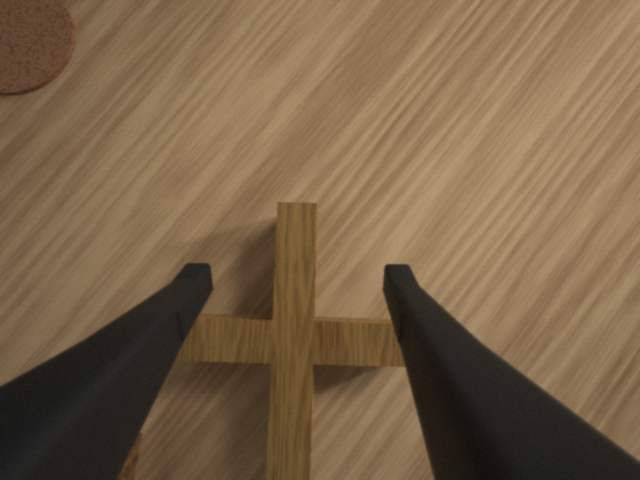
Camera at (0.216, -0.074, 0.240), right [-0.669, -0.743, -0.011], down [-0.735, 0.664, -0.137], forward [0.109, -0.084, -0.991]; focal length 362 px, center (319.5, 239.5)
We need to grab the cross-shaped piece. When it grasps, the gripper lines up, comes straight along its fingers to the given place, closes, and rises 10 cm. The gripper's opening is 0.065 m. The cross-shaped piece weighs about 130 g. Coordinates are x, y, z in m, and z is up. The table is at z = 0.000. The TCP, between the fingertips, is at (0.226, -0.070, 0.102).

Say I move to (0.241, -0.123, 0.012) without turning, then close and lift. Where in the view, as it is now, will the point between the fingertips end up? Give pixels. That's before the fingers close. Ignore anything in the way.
(353, 209)

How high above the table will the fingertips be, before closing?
0.012 m

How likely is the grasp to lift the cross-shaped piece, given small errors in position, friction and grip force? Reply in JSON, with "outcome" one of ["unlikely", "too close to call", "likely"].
{"outcome": "unlikely"}
